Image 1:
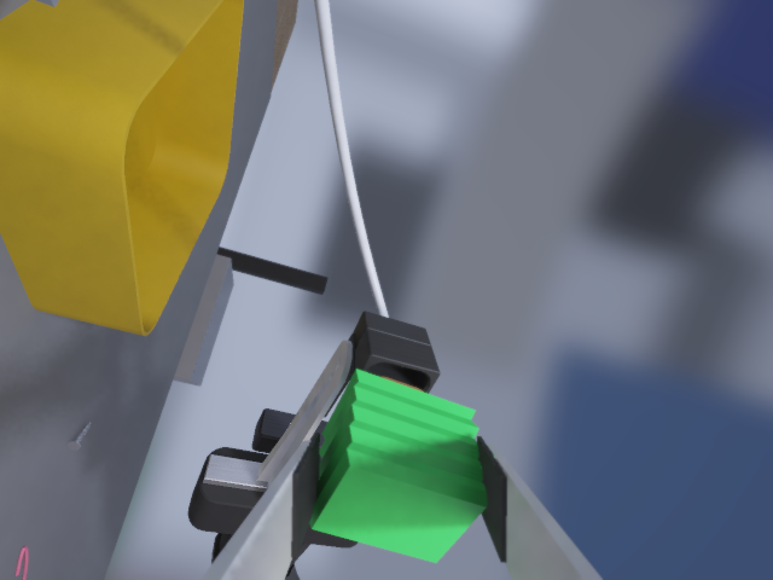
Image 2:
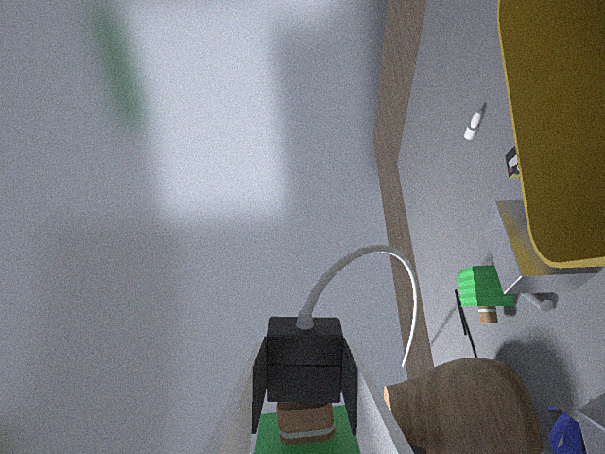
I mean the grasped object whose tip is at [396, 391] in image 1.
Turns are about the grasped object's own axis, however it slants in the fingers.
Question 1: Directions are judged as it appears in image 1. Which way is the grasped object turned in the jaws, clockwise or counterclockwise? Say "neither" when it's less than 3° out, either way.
clockwise

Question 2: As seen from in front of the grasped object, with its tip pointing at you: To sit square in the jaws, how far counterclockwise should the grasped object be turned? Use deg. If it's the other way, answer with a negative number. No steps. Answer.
-23

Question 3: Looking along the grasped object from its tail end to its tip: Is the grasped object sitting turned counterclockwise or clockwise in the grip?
clockwise
